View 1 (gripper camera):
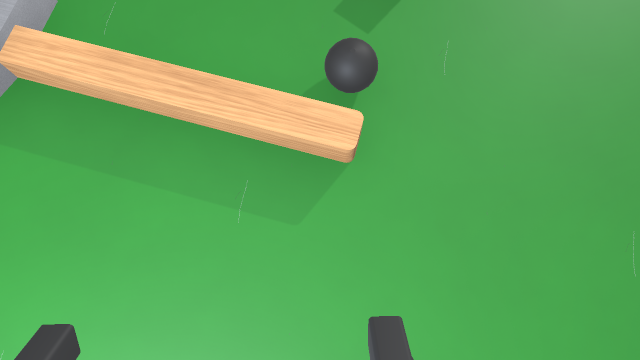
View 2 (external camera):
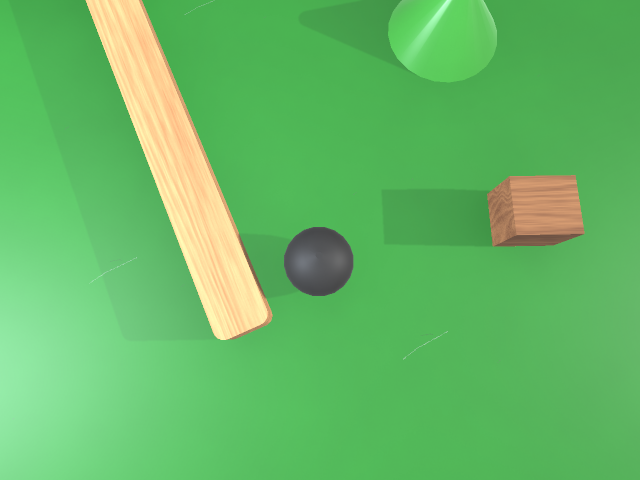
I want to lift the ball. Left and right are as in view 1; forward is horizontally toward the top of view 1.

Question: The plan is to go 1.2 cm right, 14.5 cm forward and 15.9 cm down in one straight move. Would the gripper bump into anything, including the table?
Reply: Yes.
